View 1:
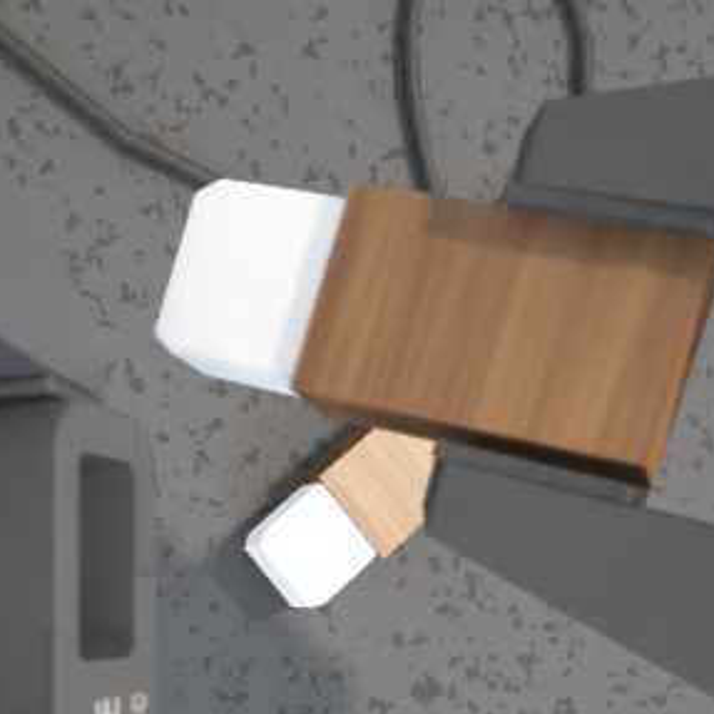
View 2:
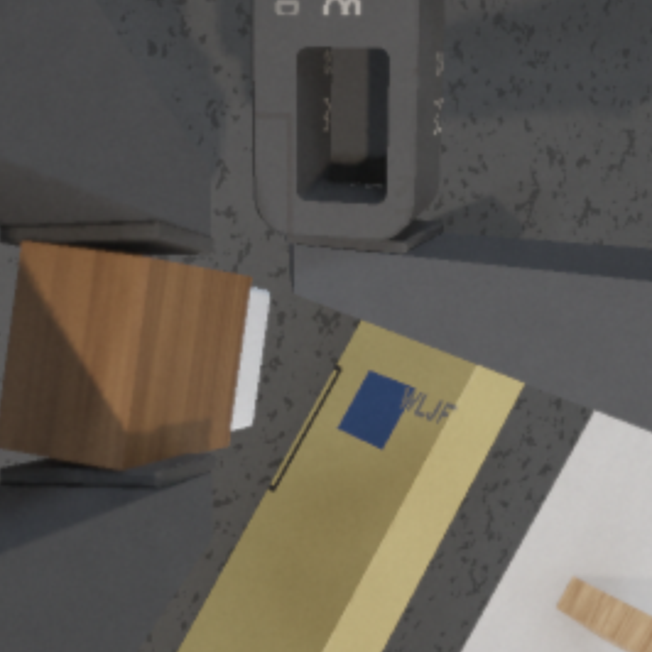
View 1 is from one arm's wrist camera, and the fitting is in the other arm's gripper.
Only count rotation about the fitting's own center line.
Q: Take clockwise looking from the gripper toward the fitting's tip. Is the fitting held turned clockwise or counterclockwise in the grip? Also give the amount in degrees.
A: 9° clockwise
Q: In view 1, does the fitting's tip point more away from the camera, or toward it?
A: away
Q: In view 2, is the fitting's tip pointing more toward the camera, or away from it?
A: away
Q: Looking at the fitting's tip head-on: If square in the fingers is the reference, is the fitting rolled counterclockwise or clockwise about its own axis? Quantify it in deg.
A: 9° counterclockwise
